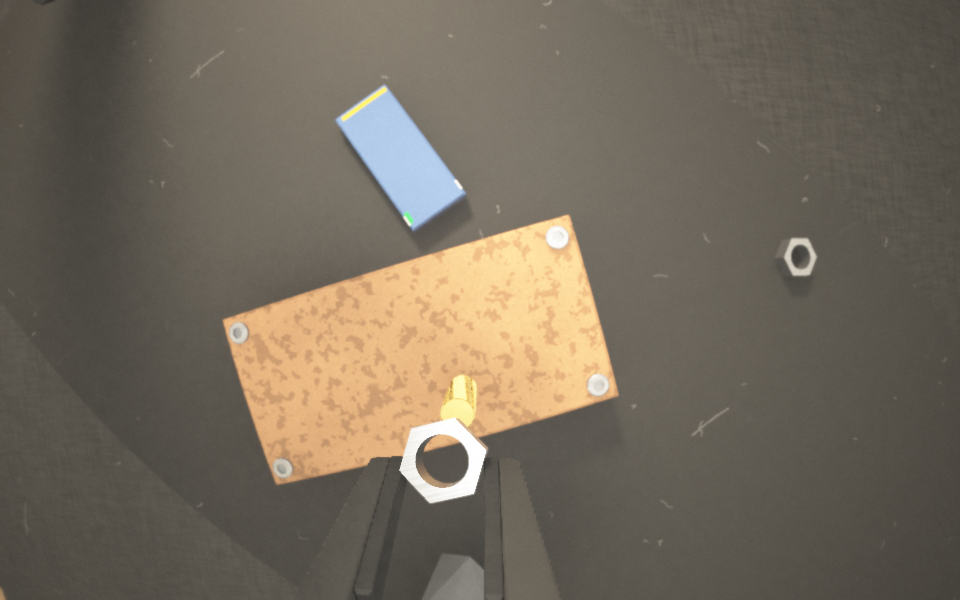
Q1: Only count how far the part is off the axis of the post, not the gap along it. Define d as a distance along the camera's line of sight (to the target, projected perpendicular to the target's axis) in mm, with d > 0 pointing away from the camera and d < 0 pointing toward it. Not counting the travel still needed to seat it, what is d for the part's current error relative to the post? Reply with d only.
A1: 0.9
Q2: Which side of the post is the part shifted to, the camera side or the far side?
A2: The far side, 0.9 mm.
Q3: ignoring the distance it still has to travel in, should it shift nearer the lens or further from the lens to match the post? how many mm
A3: nearer the lens, 0.9 mm
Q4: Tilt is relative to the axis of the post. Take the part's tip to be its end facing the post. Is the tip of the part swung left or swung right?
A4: It's swung right.
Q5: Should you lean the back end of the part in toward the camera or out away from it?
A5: away
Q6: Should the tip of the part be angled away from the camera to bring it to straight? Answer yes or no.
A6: no
